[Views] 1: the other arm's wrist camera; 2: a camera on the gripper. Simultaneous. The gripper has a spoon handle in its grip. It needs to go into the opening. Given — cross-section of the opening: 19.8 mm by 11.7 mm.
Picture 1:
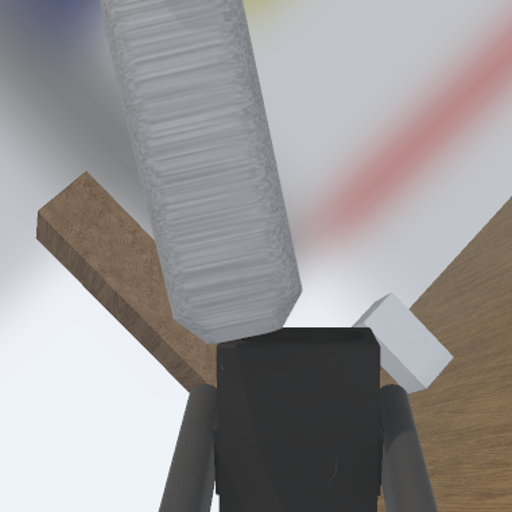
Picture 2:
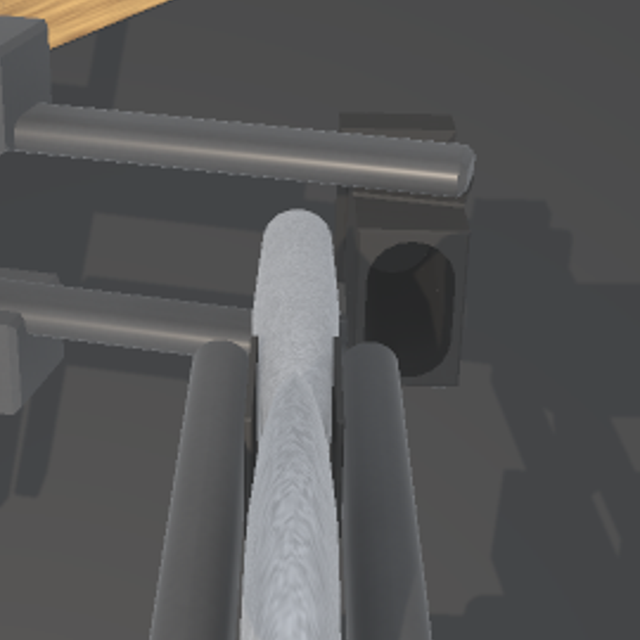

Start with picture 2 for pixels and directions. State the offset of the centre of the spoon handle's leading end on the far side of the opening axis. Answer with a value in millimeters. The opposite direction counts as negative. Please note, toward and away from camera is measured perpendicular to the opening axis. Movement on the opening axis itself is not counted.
-8.4
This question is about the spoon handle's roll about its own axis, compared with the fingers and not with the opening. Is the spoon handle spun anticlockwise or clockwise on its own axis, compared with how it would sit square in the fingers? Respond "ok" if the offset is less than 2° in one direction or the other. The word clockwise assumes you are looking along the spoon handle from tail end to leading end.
ok
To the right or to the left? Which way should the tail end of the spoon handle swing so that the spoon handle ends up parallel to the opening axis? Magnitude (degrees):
Left, 1°
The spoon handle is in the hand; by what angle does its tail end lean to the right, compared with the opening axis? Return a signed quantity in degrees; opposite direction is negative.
1
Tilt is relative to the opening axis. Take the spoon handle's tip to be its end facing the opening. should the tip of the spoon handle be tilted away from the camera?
no
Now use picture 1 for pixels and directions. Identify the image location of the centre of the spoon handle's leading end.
(244, 334)
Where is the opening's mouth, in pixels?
(298, 335)
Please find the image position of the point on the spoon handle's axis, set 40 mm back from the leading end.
(172, 12)
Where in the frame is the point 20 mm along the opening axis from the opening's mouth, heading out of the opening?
(298, 196)
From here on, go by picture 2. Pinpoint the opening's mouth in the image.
(409, 311)
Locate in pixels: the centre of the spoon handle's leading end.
(297, 269)
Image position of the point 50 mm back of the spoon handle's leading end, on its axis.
(295, 379)
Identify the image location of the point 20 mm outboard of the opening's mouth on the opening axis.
(420, 382)
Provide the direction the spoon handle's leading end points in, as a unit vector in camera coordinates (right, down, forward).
[0.00, -0.22, 0.98]
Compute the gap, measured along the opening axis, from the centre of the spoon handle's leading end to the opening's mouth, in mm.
2.8 mm
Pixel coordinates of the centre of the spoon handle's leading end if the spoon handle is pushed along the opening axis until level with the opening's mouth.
(297, 260)
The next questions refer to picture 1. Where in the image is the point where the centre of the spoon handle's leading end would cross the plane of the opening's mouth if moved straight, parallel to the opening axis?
(244, 355)
